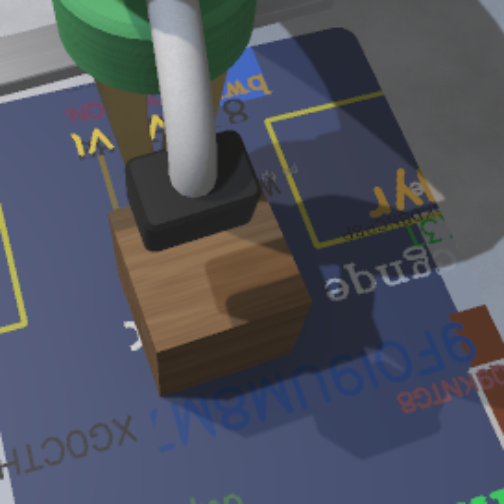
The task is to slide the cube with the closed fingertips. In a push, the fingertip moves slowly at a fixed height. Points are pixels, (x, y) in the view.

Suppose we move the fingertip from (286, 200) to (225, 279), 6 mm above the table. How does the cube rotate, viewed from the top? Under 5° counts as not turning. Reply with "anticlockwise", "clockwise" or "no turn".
anticlockwise
